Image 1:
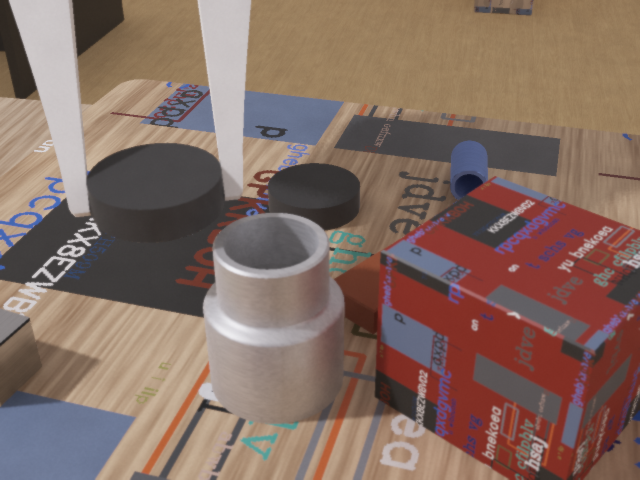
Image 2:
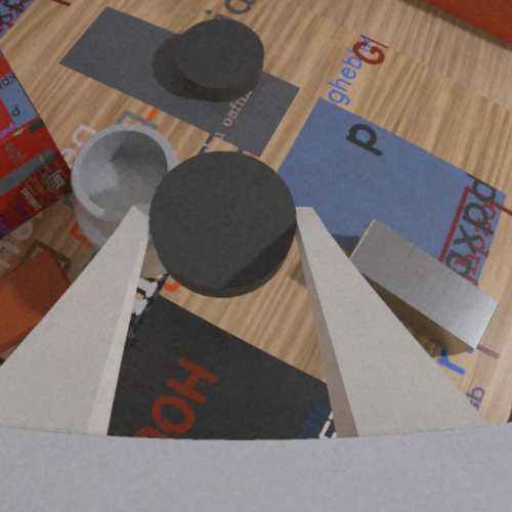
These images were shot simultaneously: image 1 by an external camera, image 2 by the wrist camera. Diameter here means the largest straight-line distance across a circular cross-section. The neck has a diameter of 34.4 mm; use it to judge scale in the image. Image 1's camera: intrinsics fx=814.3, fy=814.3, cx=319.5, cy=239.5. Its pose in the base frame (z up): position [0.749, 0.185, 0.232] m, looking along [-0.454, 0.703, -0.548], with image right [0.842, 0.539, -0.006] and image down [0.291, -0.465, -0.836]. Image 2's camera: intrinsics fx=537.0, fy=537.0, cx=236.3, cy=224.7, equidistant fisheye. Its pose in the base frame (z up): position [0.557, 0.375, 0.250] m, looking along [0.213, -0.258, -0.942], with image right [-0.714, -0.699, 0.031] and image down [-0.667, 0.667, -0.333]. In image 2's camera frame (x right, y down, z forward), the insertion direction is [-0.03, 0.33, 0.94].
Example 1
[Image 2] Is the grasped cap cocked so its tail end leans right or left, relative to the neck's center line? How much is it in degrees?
Right, 1 degree
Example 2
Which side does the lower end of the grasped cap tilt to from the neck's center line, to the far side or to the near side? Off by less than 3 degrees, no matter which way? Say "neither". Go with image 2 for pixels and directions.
neither
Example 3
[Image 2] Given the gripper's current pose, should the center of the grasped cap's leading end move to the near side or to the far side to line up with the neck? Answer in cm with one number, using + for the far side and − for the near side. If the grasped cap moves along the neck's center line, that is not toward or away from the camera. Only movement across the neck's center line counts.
+2.81
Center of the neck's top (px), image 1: [271, 242]
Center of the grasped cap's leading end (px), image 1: [159, 206]
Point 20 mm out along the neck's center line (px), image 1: [268, 182]
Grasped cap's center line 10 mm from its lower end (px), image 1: [155, 178]
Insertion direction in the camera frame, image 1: [0.01, 0.84, 0.55]
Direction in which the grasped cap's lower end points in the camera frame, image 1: [0.01, 0.82, 0.57]
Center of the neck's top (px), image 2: [123, 169]
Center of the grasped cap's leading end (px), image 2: [222, 230]
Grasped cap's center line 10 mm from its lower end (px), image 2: [222, 218]
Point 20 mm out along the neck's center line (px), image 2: [111, 139]
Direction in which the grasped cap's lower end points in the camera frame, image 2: [-0.03, 0.35, 0.94]
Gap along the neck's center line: 0.39 cm
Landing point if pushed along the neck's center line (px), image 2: [222, 235]
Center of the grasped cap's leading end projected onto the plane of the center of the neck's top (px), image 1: [160, 217]
